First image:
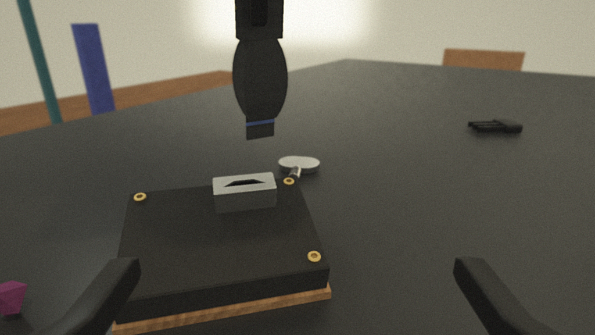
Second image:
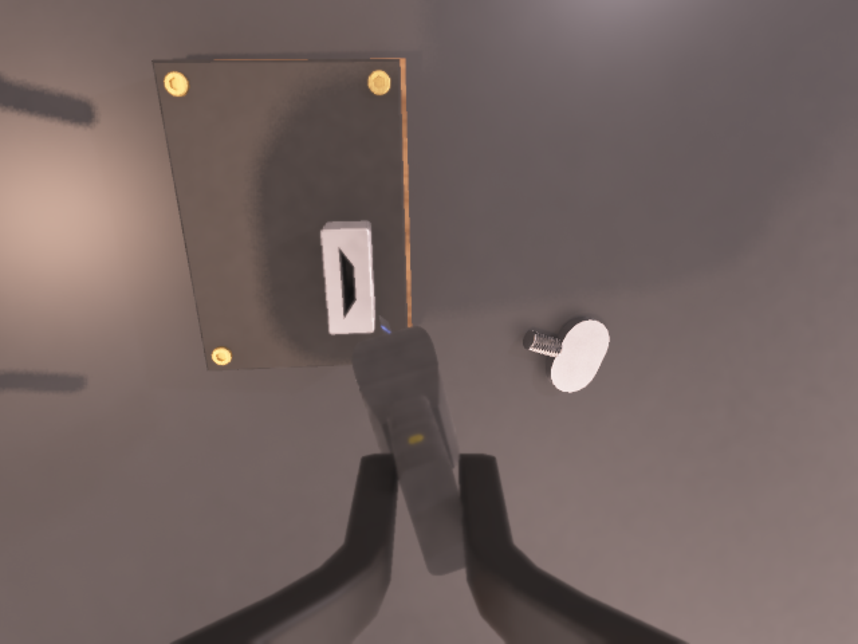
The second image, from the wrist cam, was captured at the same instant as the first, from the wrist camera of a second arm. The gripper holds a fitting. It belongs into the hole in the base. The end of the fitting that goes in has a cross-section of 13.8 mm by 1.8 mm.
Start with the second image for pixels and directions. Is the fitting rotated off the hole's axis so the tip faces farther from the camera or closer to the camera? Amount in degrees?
closer, 0.3°
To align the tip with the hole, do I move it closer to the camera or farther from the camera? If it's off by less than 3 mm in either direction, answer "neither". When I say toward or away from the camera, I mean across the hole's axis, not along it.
closer
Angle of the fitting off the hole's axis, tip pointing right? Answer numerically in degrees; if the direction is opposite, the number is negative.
-6.1
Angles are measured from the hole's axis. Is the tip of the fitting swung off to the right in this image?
No.
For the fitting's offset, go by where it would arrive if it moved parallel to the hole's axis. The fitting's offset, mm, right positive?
11.7 mm
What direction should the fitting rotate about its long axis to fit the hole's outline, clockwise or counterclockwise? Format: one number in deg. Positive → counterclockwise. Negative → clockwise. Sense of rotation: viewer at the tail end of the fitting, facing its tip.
-12.7
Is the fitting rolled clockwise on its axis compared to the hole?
no
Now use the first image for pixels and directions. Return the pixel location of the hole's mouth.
(244, 182)
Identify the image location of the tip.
(259, 137)
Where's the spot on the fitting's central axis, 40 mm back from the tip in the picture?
(259, 48)
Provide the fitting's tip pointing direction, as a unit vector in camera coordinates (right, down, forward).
[-0.05, 0.86, 0.52]
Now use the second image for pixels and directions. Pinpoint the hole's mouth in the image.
(348, 283)
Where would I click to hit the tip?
(389, 338)
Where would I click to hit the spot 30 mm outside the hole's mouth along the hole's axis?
(337, 324)
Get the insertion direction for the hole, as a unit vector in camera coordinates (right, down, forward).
[-0.07, -0.35, 0.93]
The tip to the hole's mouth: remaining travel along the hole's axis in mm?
17.3 mm
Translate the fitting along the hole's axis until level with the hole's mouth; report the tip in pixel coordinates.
(389, 314)
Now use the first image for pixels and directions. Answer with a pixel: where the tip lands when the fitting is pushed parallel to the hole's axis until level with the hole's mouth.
(259, 167)
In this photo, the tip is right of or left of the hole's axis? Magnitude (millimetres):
right, 7.6 mm
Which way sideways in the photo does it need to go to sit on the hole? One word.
left
